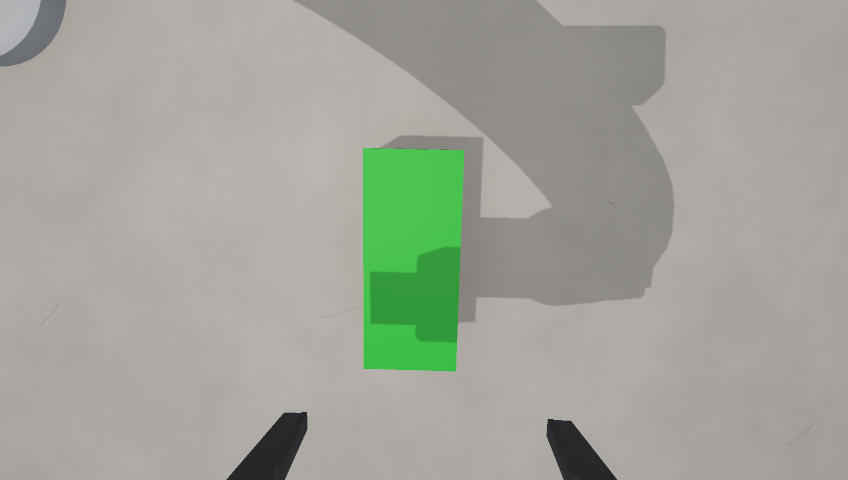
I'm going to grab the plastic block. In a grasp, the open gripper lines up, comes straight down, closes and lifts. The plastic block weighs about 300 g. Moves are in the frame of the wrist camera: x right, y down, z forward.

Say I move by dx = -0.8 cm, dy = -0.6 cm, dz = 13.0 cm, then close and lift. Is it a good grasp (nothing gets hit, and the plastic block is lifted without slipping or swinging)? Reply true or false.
true

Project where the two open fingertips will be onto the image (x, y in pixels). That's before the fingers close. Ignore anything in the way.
[348, 324] and [473, 327]
